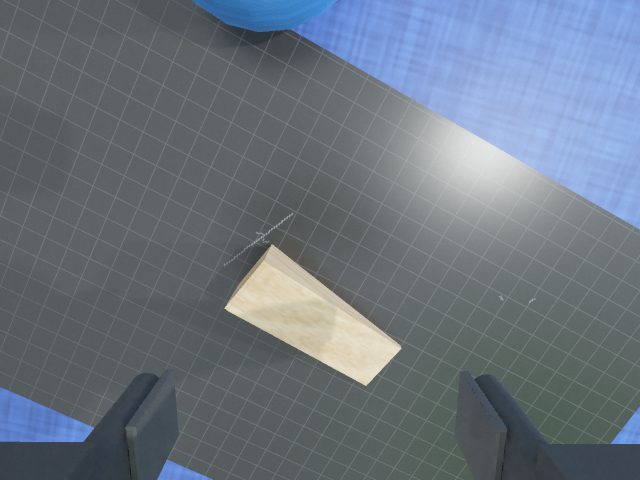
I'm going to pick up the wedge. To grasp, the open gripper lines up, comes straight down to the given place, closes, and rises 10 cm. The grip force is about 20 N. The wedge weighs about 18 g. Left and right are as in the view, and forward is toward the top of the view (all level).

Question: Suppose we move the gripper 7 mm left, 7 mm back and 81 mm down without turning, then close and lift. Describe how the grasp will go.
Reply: It's held firmly, and lifts cleanly.

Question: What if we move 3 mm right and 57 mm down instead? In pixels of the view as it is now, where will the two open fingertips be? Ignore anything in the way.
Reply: (234, 313) and (416, 314)

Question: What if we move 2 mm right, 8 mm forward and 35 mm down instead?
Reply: (218, 315) and (430, 316)
